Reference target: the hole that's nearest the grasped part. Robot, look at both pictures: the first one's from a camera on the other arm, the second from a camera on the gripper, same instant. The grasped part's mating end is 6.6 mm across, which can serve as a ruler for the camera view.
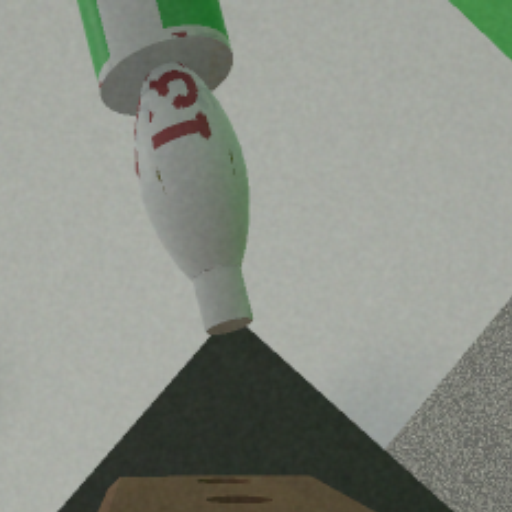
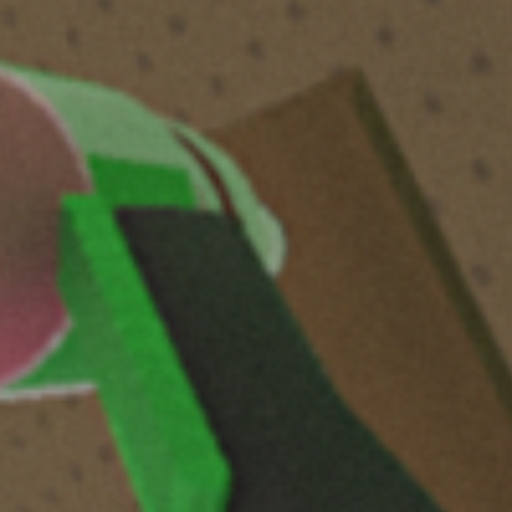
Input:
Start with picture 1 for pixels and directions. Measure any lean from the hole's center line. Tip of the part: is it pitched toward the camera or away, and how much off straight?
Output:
Toward, 11°
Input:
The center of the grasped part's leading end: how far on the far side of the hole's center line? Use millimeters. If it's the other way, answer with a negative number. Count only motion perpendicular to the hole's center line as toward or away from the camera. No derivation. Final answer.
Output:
+1.3
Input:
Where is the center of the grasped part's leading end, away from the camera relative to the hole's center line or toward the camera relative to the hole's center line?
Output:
away
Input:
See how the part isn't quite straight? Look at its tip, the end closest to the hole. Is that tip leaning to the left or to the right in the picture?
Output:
Right
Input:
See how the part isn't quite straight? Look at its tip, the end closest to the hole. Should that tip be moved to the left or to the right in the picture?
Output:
Left
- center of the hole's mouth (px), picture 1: x=224, y=480
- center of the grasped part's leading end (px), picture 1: x=229, y=326
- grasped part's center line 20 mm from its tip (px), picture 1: x=193, y=182
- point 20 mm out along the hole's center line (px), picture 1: x=225, y=328
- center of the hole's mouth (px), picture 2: x=239, y=245
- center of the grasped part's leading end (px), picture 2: x=239, y=246
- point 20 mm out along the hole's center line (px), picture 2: x=240, y=266
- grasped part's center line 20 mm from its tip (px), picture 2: x=143, y=240
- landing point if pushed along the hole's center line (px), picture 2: x=239, y=227
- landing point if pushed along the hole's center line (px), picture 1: x=228, y=480
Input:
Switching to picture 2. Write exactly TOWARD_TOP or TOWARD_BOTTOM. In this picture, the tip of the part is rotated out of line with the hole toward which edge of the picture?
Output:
TOWARD_BOTTOM
